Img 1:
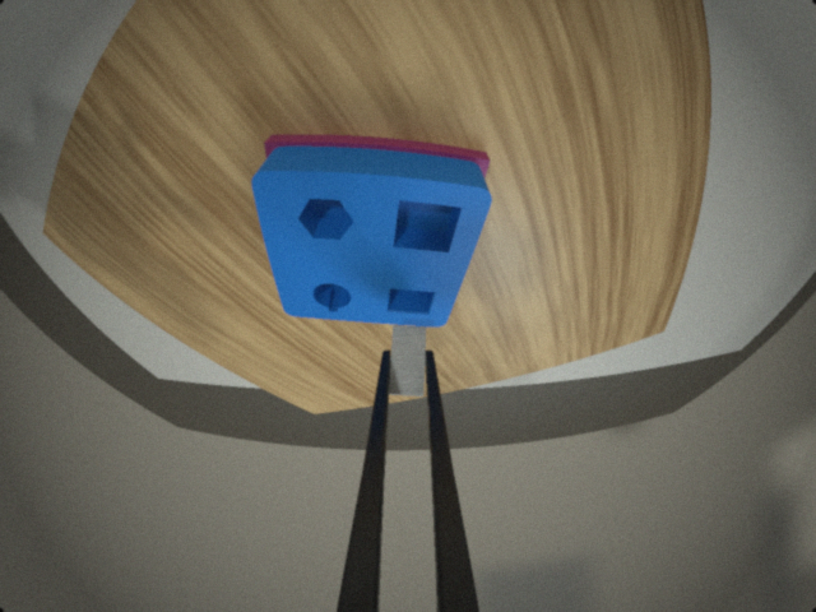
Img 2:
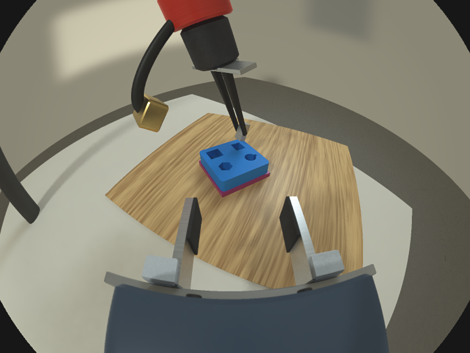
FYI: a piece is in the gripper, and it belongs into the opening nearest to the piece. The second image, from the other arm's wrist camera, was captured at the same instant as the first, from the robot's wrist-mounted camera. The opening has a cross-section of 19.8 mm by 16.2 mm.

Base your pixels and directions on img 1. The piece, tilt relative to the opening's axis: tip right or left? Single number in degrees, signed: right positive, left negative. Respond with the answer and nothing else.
3

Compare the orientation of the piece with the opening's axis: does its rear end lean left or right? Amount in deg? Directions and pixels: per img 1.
left, 3 degrees

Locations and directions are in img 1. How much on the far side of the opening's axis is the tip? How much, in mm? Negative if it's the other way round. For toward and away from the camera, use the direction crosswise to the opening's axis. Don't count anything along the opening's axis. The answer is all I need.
2.7

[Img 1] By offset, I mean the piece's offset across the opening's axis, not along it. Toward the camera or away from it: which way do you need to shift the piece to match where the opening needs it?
Toward

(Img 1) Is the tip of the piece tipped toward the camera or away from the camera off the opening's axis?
toward

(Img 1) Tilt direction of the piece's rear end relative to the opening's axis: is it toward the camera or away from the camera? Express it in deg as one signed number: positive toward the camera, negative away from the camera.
-20

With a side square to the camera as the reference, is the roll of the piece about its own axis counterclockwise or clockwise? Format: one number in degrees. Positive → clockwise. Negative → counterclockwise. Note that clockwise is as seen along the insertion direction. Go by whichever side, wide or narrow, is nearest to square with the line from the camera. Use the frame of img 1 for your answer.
-1
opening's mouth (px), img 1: (410, 302)
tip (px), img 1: (409, 328)
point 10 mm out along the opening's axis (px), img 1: (410, 320)
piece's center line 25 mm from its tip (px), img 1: (406, 384)
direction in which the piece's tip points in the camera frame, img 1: [0.05, -0.95, 0.30]
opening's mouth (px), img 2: (238, 146)
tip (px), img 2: (239, 139)
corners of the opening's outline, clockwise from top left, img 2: (230, 144), (238, 142), (245, 147), (237, 150)
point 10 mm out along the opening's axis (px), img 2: (238, 141)
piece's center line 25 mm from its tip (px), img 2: (244, 125)
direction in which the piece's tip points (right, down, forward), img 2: [-0.30, 0.80, 0.51]
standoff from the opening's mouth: 12.9 mm
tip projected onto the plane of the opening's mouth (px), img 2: (239, 145)
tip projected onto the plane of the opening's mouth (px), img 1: (409, 306)

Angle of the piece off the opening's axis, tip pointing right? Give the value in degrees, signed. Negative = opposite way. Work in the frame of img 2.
-17

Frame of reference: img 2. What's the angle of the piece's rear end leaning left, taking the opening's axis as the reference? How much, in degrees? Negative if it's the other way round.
-17
